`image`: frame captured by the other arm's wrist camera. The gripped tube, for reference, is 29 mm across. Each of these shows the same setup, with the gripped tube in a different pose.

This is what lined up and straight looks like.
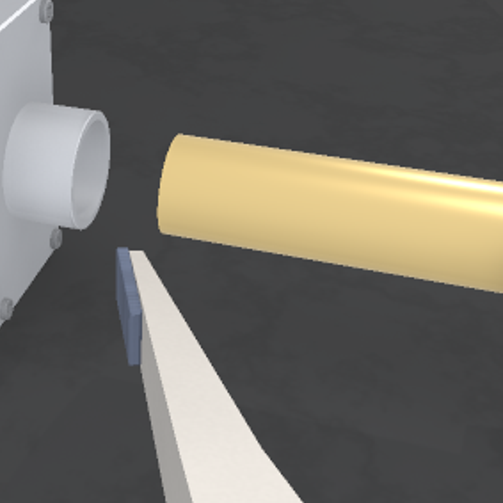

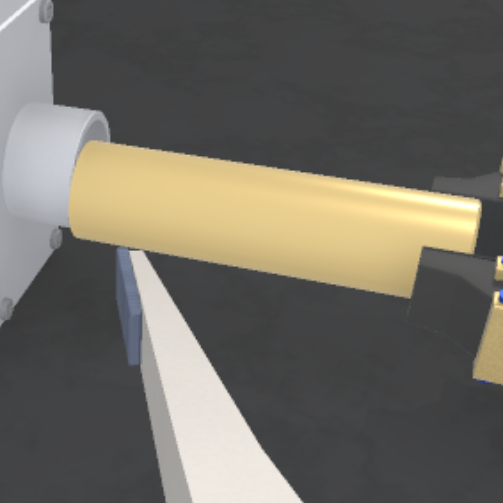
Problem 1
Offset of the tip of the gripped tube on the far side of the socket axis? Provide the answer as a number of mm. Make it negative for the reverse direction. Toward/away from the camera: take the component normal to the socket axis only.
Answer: -3.2

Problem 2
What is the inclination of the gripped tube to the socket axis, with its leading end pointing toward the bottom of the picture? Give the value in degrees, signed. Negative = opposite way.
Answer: 0

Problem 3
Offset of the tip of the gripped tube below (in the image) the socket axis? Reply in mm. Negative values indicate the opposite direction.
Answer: 5.5
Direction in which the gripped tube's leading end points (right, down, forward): [-0.94, -0.20, 0.26]
